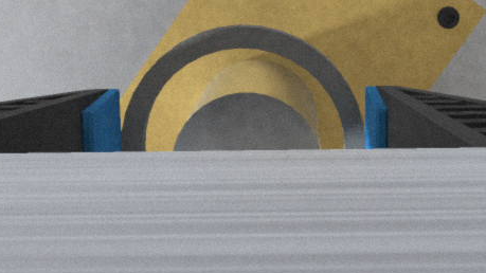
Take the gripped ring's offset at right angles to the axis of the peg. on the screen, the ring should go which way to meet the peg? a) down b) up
a
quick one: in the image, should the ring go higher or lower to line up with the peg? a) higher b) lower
b
